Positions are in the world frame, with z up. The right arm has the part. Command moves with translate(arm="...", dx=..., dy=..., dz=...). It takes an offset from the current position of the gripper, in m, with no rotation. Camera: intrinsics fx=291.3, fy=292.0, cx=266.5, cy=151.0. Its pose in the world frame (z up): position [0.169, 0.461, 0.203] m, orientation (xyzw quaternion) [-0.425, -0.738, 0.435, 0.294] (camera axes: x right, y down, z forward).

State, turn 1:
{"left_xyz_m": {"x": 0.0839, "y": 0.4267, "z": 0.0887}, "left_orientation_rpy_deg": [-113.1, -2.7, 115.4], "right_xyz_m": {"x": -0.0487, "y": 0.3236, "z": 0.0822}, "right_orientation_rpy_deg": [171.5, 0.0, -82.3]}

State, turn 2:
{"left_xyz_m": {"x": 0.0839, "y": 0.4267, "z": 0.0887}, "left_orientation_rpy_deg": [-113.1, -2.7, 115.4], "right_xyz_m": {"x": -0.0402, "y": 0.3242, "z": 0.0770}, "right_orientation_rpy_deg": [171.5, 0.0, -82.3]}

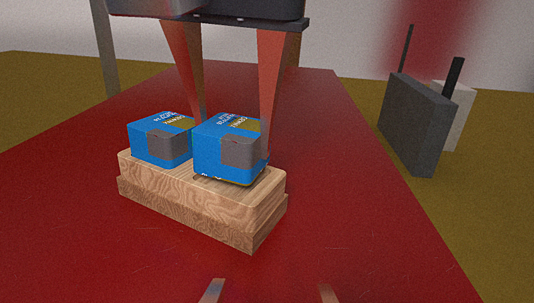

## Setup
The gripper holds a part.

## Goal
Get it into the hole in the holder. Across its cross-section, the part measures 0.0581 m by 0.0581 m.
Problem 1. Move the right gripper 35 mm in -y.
translate(arm="right", dx=0.0000, dy=-0.0350, dz=0.0000)
